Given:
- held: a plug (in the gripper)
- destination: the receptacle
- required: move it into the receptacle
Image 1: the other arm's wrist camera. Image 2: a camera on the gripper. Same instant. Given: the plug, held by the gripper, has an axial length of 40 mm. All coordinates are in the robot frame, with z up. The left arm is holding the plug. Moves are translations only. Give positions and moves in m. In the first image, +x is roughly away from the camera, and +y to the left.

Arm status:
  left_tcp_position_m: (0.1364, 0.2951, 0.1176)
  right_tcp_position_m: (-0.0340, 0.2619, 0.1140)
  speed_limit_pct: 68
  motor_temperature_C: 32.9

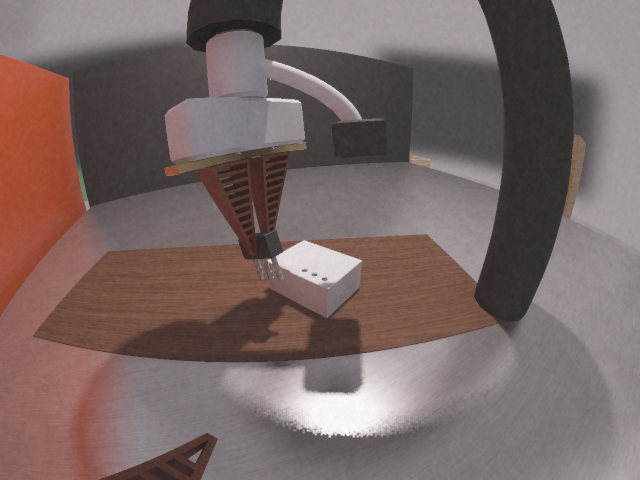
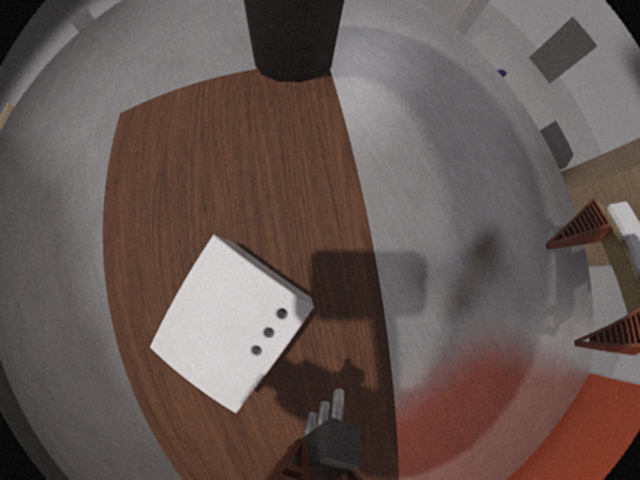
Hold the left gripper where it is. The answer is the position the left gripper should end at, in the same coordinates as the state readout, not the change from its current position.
(0.1364, 0.2951, 0.1176)
